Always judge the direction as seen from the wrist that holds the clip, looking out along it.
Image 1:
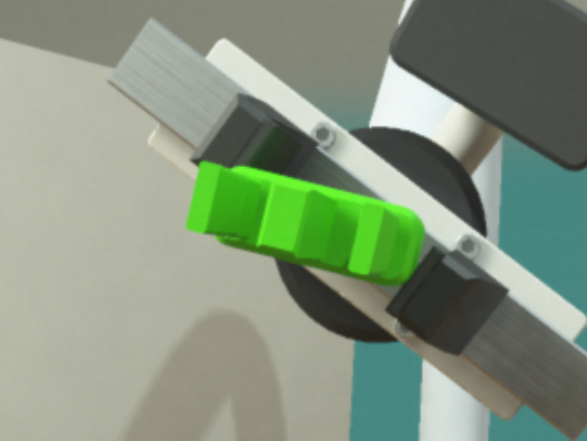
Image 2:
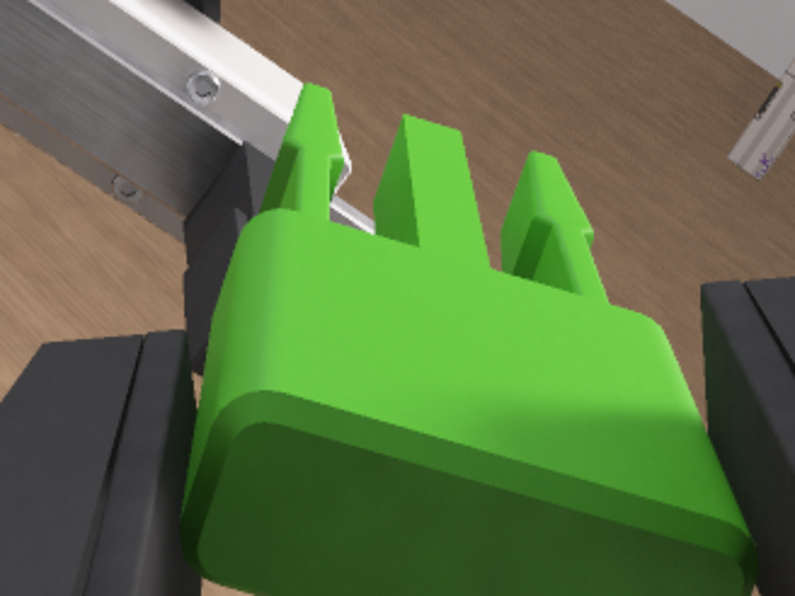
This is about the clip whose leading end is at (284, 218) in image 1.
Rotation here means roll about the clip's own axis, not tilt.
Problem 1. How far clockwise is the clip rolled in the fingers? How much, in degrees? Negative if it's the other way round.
23.3

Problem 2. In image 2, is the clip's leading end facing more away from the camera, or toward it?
Away
